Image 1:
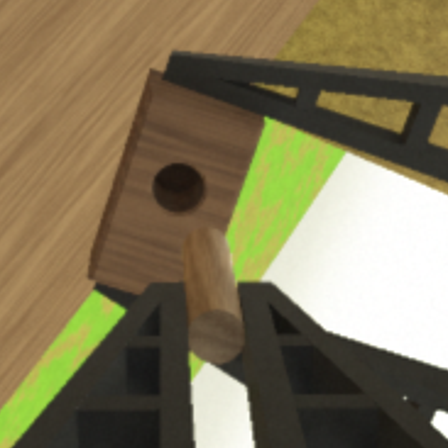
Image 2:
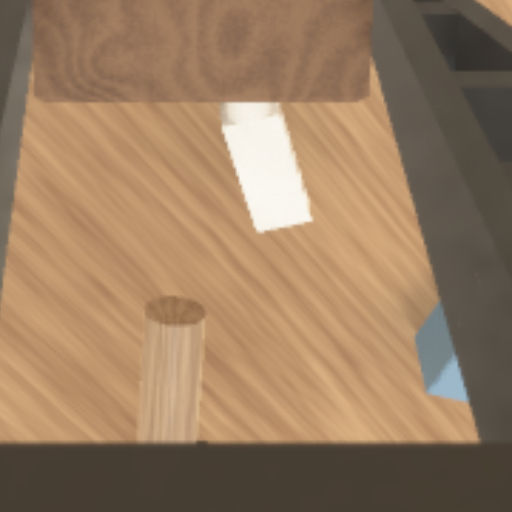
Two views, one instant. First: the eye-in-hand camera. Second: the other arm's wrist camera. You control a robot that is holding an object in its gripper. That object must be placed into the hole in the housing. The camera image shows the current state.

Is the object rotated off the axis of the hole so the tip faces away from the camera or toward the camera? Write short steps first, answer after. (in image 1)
Tip at (206, 249)
30 mm back along its center line: (213, 314)
If it were straight, that would be at (213, 326)
The difference has a component of 12.1 px toward the camera
At about 7.34 px/mm, that's 12.1 / 7.34 = 1.6 mm
Its tail end leans asin(1.6 / 30) = 3° that way, so its tip points away from the camera
Answer: away
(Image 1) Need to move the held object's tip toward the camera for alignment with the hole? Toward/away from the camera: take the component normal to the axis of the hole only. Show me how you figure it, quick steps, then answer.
Image 1: tip at (206, 249), hole at (178, 188)
Image 2: tip at (175, 311), hole at (173, 73)
Let g be the gap along the axis, d the offset away from image 1's camera, and s the offset to the right in image 1
s ≈ 3.6 mm
In image 1 it looks 9.1 mm out along the axis: 0.28 g + 0.96 d - 0.03 s = 9.1
In image 2 it looks 26.6 mm out along the axis: 0.95 g + 0.12 d + 0.3 s = 26.6
Solving: g = 26.6 mm, d = 1.8 mm
Answer: yes
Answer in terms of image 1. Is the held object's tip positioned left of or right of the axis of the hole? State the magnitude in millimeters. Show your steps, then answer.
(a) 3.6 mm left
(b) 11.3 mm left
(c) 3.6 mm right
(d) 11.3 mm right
Tip at (206, 249), hole at (178, 188)
Gap along the axis ≈ 26.7 mm
Pushed straight in, it lands at (200, 197)
Its miss has a component of 21.8 px right
Scale that way ≈ 6.05 px/mm
Offset = 21.8 / 6.05 = 3.6 mm
Answer: c
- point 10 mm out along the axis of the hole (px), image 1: (179, 206)
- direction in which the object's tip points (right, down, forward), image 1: [0.00, -0.31, 0.95]
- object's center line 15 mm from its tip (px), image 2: (167, 428)
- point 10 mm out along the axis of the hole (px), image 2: (172, 158)
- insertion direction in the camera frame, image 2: [0.00, -0.97, -0.24]
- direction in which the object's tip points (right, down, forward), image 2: [0.05, -0.96, -0.26]
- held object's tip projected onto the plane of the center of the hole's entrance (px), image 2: (176, 85)
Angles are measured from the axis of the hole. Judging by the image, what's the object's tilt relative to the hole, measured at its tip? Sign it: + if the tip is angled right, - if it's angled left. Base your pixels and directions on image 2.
3°
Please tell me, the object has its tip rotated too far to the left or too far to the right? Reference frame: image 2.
Too far to the right.
